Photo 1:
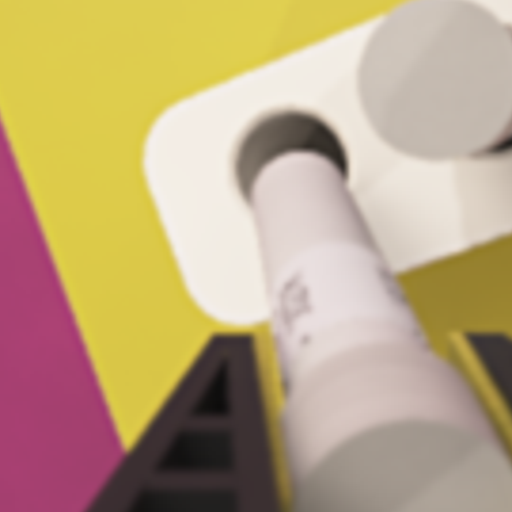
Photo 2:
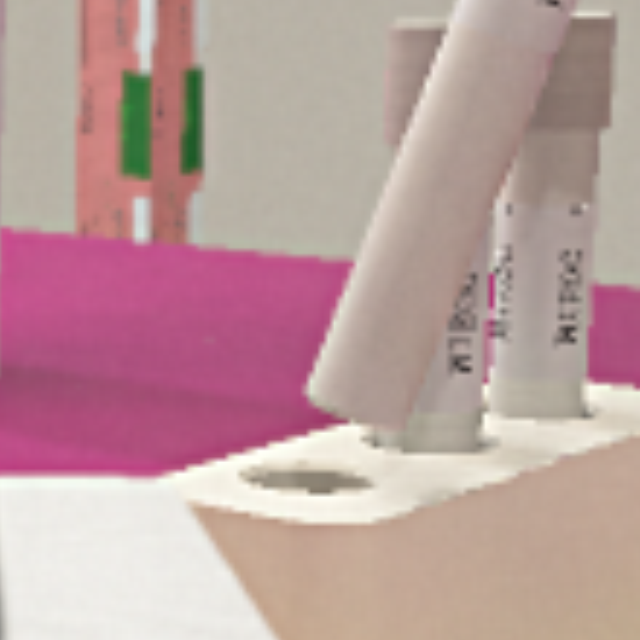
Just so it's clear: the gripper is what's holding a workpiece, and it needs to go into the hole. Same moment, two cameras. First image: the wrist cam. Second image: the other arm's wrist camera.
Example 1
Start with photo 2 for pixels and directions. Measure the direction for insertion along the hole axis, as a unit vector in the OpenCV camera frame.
[0.01, 0.97, 0.23]
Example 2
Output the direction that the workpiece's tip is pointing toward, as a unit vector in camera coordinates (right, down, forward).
[-0.32, 0.92, 0.24]
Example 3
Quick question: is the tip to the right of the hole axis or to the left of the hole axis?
right
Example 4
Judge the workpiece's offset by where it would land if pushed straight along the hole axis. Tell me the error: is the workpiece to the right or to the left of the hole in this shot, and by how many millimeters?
To the right, 4.6 millimeters
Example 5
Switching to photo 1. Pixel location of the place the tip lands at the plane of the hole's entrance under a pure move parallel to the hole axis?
(312, 196)
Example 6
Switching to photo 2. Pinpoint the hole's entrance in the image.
(311, 476)
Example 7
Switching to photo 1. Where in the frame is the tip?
(299, 199)
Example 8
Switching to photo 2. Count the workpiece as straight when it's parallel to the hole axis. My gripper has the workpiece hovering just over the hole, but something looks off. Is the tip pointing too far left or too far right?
Too far left.
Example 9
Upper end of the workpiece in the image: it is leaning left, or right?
right
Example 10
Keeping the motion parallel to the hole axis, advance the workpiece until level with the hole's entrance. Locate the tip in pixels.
(350, 479)
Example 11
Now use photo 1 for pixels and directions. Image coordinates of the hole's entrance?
(289, 170)
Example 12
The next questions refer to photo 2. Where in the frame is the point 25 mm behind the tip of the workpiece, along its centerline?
(430, 220)
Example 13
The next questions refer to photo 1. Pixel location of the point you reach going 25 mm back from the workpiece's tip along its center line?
(315, 248)
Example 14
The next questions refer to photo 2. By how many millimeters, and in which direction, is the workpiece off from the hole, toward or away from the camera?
0.9 mm toward the camera
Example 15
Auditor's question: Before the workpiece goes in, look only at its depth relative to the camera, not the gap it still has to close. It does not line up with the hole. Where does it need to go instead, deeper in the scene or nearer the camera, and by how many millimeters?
Deeper in the scene, 0.9 mm
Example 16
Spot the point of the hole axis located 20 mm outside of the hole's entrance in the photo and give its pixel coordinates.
(317, 314)
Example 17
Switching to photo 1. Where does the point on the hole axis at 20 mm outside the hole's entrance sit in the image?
(252, 175)
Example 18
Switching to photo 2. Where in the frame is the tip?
(352, 415)
